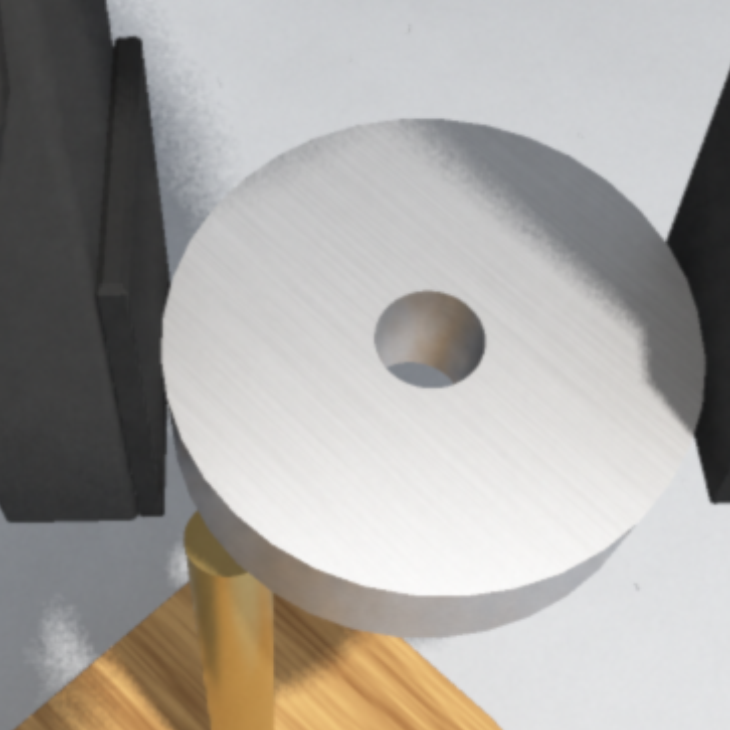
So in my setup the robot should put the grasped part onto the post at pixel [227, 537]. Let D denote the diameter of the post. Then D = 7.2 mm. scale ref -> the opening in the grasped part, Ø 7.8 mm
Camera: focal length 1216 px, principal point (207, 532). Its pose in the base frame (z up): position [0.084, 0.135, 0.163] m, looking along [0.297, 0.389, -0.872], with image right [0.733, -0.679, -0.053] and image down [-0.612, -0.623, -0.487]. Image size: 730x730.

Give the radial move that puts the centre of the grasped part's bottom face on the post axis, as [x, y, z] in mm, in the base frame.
[-16.2, 4.3, 0.0]
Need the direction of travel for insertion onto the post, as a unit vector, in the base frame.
[0.00, 0.00, -1.00]
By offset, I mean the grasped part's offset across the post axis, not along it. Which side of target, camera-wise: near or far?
Far.
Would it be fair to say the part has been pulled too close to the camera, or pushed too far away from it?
pushed
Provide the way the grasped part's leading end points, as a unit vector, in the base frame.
[0.09, 0.12, -0.99]
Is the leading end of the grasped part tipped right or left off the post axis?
left
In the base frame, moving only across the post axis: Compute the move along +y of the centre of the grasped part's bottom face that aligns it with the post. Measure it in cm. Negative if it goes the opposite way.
0.43
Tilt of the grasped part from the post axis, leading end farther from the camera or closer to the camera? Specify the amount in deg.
farther, 8.7 degrees
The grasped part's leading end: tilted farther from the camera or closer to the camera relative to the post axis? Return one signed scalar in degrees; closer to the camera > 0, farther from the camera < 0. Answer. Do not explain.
-8.7
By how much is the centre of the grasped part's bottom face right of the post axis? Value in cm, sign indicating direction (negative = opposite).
1.40
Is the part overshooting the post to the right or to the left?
right
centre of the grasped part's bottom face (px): (411, 406)
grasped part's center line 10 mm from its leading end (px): (428, 343)
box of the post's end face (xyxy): [183, 499, 271, 576]
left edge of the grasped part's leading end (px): (172, 393)
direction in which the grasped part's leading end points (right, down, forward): [0.04, 0.35, 0.94]
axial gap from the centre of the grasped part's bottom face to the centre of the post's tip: 0.63 cm
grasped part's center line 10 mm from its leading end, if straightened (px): (424, 325)
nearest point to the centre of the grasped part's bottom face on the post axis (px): (224, 497)
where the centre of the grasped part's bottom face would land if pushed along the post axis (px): (404, 450)
